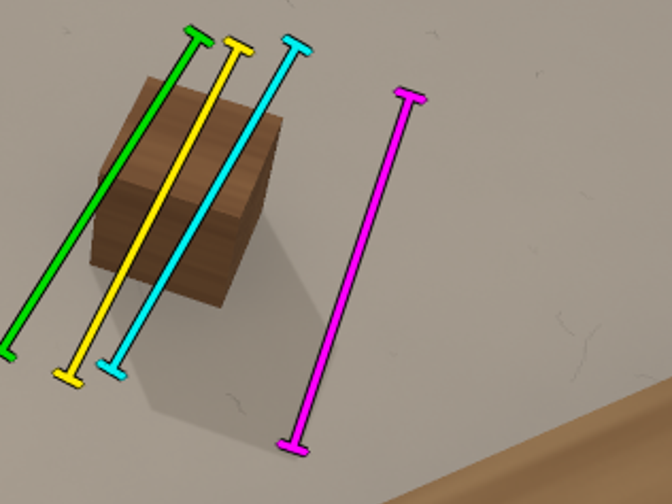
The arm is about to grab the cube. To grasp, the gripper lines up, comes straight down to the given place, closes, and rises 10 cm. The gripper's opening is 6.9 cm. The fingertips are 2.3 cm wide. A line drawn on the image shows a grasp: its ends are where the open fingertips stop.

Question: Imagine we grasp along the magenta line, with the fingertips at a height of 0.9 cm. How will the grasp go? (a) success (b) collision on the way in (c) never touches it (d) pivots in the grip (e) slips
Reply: c
